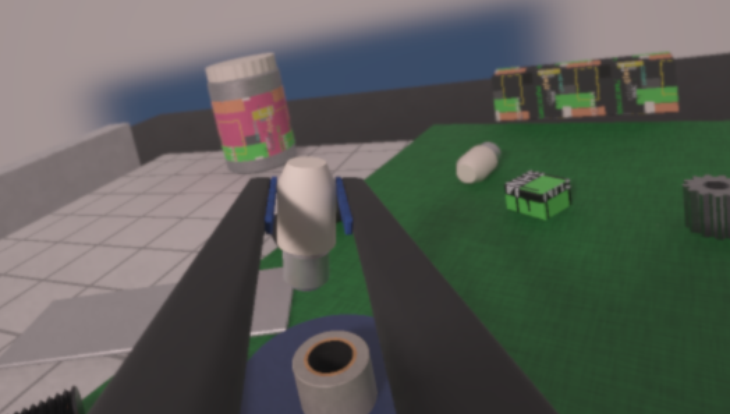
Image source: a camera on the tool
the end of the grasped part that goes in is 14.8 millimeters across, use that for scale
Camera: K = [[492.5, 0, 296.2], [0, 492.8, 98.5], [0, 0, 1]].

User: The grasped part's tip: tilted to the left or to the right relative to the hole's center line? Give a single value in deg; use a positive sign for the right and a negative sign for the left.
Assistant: -12
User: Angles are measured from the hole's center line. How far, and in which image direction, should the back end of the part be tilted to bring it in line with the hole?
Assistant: 12° to the left
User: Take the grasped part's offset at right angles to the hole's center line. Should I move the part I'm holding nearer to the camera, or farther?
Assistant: I should move it nearer.
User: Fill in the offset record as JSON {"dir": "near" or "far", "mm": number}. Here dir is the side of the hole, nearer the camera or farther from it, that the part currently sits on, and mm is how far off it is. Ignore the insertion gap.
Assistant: {"dir": "far", "mm": 1.9}
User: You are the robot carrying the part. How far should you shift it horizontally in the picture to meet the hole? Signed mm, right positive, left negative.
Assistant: +2.5 mm
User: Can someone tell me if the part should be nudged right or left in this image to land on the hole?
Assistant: It should be nudged right.
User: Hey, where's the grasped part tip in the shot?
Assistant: (306, 282)
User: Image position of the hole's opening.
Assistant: (330, 356)
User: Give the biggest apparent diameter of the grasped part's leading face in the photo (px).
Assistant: 32 px
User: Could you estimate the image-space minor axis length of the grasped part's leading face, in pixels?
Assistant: 17 px
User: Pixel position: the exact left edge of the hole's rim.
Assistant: (307, 361)
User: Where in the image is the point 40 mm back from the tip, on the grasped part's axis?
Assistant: (306, 162)
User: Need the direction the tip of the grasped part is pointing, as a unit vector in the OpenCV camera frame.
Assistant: [0.00, 0.99, 0.17]
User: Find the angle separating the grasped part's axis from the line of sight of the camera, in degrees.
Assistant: 60°
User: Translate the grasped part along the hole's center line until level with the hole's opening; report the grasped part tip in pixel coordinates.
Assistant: (322, 354)
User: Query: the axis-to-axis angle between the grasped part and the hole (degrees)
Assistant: 12°
